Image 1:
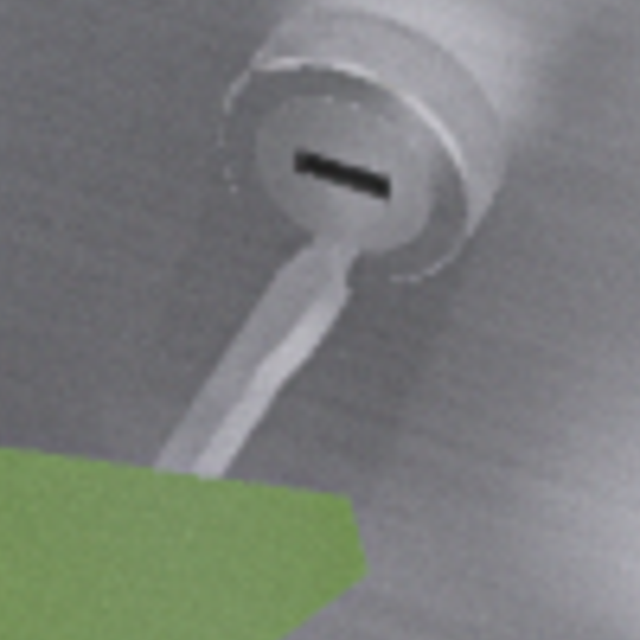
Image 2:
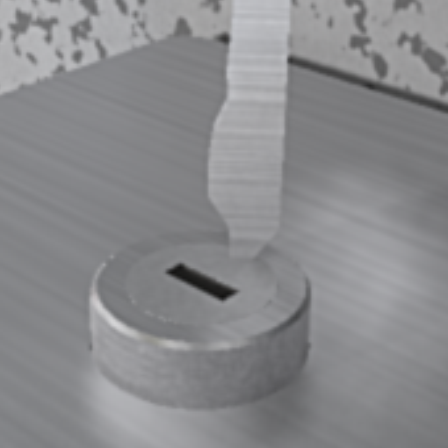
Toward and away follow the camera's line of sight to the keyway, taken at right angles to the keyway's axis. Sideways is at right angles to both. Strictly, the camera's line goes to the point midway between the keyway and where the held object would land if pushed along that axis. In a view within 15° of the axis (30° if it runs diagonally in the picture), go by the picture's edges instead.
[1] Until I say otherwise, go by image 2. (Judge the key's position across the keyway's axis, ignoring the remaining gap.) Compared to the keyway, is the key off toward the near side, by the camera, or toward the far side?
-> Toward the far side, 4.2 mm.
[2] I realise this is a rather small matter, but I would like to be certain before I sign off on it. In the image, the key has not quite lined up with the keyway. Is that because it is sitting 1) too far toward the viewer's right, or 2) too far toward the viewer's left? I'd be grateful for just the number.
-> 1
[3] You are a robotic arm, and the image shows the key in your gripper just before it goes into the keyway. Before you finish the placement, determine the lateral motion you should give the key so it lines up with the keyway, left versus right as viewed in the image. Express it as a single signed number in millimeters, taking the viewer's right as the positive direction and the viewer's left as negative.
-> -3.1 mm
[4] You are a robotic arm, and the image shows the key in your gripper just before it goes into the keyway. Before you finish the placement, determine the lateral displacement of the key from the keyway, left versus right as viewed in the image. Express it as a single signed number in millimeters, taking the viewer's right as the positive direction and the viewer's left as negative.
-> +3.1 mm
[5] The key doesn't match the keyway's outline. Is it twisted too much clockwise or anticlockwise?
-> anticlockwise
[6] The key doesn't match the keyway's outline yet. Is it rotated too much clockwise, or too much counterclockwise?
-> It's rotated too much counterclockwise.
